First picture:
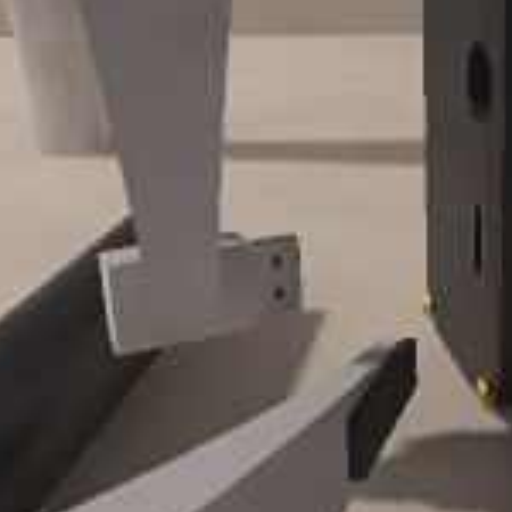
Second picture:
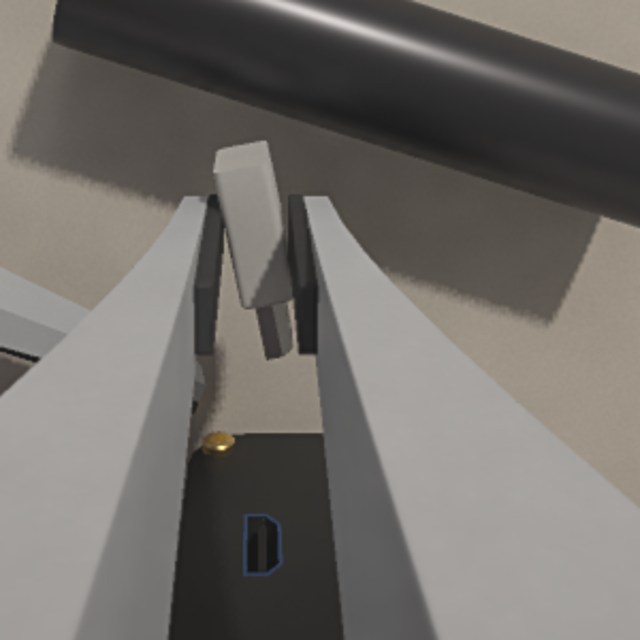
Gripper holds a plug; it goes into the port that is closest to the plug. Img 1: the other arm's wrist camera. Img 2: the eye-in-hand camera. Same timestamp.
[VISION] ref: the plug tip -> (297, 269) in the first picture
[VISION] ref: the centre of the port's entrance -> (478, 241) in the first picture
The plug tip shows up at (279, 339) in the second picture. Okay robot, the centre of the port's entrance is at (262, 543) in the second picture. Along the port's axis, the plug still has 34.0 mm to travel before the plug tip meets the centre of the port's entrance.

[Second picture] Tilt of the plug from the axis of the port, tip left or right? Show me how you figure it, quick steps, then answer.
Tip at (279, 339)
30 mm back along its center line: (242, 163)
If it were straight, that would be at (279, 159)
The difference has a component of 37.0 px left
At about 6.27 px/mm, that's 37.0 / 6.27 = 5.9 mm
Its tail end leans asin(5.9 / 30) = 11° that way, so its tip points right
So: Right
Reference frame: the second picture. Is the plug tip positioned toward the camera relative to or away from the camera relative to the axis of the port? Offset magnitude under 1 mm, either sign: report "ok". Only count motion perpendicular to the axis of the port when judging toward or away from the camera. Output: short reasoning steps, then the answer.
The second picture: tip at (279, 339), port at (262, 543)
The first picture: tip at (297, 269), port at (478, 241)
Let g be the gap along the axis, d the offset away from the second picture's camera, and s the offset to the right in the second picture
s ≈ 2.7 mm
In the second picture it looks 29.6 mm out along the axis: 0.83 g + 0.56 d - 0.01 s = 29.6
In the first picture it looks 1.6 mm across the axis (down is positive): 0.93 d - 0.37 s = 1.6
Solving: g = 33.8 mm, d = 2.8 mm
So: Away
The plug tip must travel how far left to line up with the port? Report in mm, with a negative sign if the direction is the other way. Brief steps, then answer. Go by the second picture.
Tip at (279, 339), port at (262, 543)
Gap along the axis ≈ 34.0 mm
Pushed straight in, it lands at (278, 533)
Its miss has a component of 16.0 px right
Scale that way ≈ 6.02 px/mm
Offset = 16.0 / 6.02 = 2.7 mm
So: +2.7
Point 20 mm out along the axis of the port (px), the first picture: (376, 252)
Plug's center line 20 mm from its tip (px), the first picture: (181, 290)
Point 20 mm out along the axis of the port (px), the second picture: (262, 429)
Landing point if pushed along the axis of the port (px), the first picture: (474, 249)
